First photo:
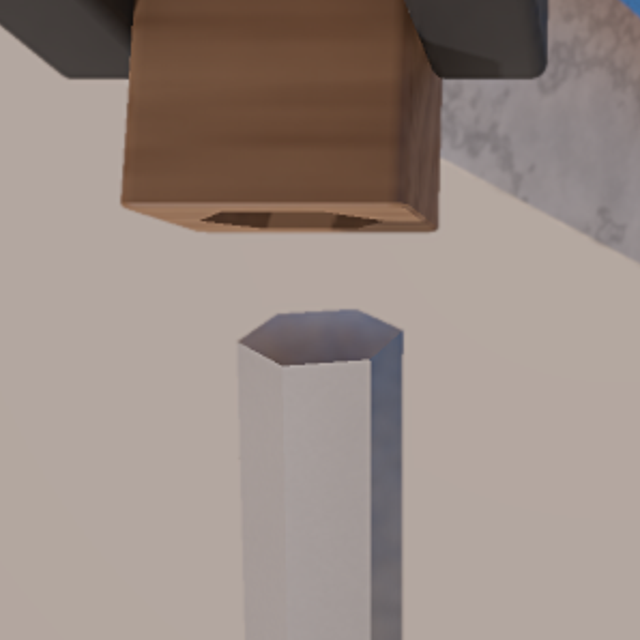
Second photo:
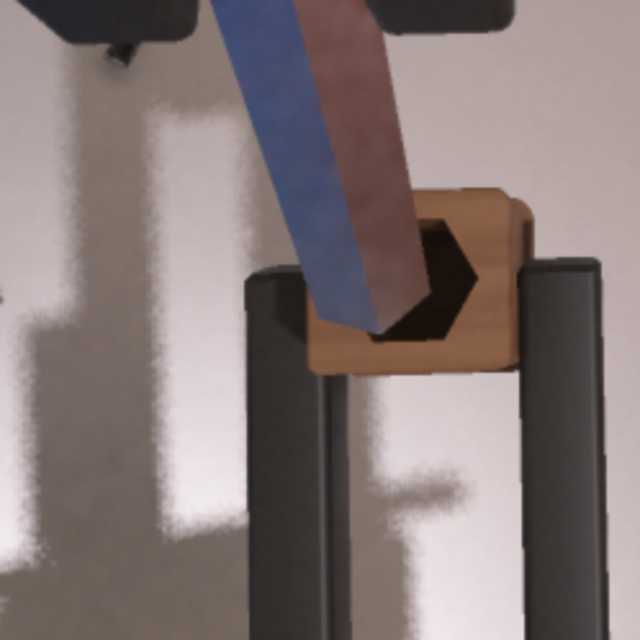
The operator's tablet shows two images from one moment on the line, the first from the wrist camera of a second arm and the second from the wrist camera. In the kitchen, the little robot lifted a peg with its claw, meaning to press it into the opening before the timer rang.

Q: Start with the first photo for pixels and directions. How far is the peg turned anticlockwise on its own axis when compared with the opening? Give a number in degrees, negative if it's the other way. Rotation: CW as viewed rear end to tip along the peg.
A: -17
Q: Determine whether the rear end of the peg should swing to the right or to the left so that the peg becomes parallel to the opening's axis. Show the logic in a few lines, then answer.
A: Tip at x=321, y=335
30 mm back along its center line: x=324, y=572
If it were straight, that would be at x=310, y=611
The difference has a component of 14.2 px to the right
At about 8.92 px/mm, that's 14.2 / 8.92 = 1.6 mm
Its rear end leans asin(1.6 / 30) = 3° that way, so its tip points to the left
So: Left
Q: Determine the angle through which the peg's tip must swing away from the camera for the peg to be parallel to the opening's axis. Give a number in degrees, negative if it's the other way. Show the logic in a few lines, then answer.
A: If it were straight, the peg would be seen about 89° from end-on
It's seen about 111° from end-on
Its rear end leans 111 - 89 = 22° further from the camera, so its tip points nearer to the camera
So: 22
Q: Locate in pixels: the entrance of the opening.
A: x=292, y=220
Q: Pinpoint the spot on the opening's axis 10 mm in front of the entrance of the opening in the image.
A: x=288, y=307
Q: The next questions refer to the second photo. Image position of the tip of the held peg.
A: x=369, y=276
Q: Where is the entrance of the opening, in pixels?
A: x=408, y=280
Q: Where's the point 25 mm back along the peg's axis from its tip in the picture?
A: x=348, y=197
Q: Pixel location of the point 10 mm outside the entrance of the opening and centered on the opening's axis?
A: x=399, y=278
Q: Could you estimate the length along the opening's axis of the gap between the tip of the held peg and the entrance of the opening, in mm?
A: 13.2 mm
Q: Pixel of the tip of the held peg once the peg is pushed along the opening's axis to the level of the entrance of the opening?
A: x=382, y=279
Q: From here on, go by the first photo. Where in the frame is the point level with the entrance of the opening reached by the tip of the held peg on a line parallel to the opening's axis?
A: x=326, y=221
